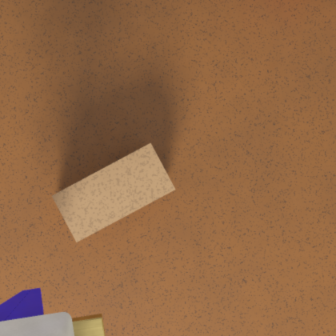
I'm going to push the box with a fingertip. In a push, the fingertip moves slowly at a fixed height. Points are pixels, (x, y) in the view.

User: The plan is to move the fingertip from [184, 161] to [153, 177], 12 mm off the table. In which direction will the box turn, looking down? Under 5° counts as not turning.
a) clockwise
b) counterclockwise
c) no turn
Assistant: c
